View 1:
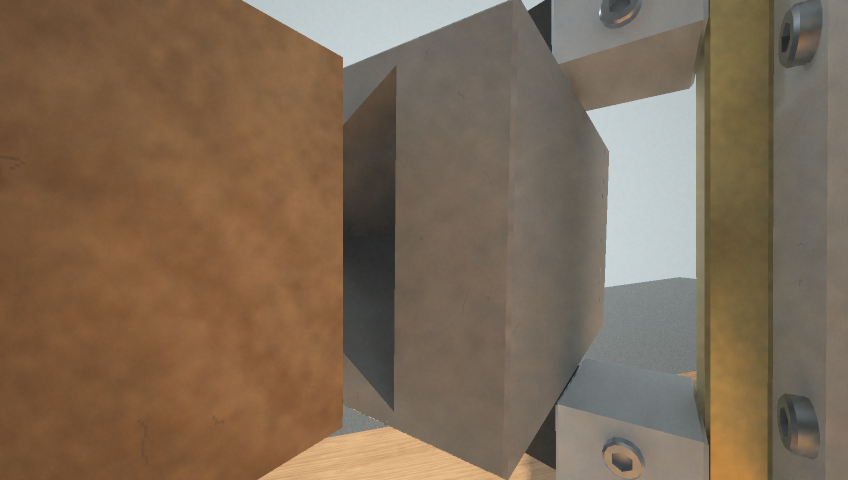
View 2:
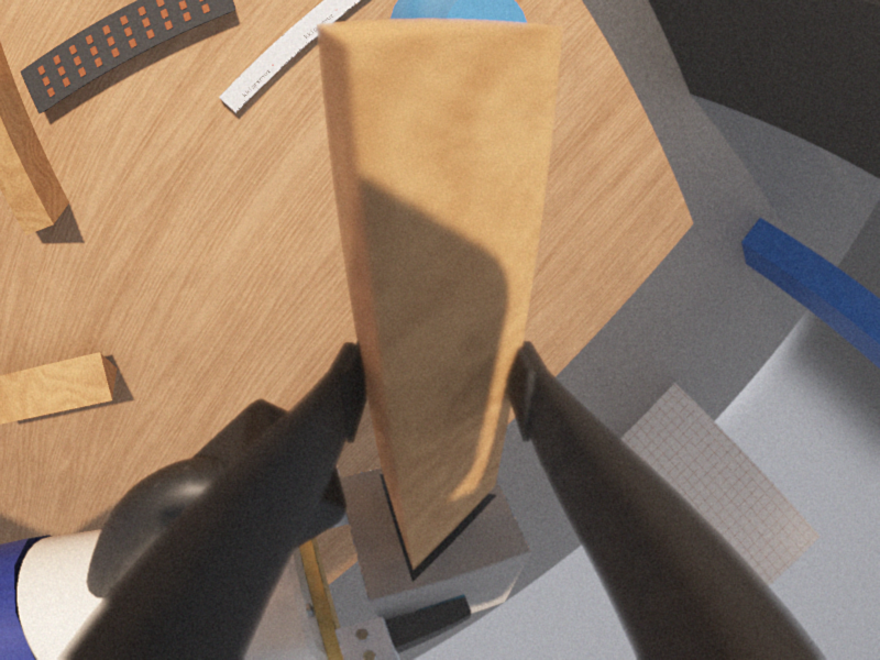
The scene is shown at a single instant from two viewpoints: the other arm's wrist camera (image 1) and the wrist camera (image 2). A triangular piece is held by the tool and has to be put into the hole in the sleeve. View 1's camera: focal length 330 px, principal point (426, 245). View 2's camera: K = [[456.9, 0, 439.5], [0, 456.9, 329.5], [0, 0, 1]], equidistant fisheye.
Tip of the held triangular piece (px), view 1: (282, 243)
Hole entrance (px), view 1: (329, 239)
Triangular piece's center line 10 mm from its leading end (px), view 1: (188, 245)
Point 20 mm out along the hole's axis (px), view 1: (151, 242)
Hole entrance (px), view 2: (429, 515)
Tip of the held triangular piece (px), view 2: (429, 505)
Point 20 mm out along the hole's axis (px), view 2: (428, 487)
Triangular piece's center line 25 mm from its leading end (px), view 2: (427, 466)
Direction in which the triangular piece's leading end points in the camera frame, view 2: [0.00, 0.74, 0.68]
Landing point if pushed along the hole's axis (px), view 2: (430, 514)
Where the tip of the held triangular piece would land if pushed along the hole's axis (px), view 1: (328, 242)

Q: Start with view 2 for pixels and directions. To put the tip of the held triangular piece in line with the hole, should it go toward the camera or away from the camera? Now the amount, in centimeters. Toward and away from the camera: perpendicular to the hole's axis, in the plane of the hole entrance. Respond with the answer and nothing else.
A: 0.05 cm toward

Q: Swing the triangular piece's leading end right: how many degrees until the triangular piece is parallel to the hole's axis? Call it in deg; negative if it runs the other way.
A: 0
